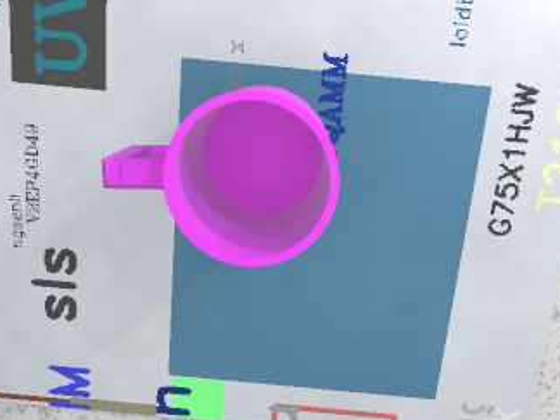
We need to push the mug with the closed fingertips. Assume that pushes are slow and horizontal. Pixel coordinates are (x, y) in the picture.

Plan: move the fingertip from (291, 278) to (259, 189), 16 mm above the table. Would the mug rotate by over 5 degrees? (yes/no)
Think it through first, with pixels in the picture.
In the picture, it goes mostly up.
The center of mass is at (244, 164). Projected to the push's height, it's at (247, 158).
The push's line passes through the center of mass.
Pushing up, through the center of mass, slides it with almost no turn.
Answer: no
